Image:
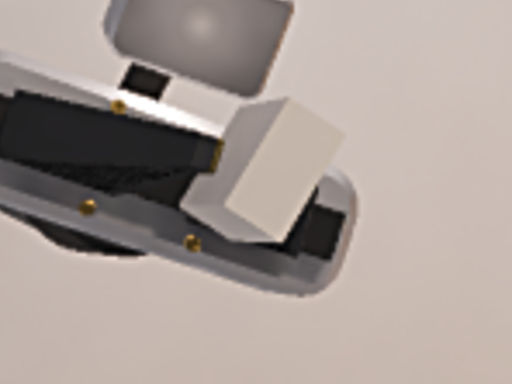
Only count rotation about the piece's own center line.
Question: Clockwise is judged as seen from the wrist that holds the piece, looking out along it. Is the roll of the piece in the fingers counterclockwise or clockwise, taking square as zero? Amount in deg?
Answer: 14 deg counterclockwise

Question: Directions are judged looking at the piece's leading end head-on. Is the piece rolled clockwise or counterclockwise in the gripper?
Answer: Clockwise
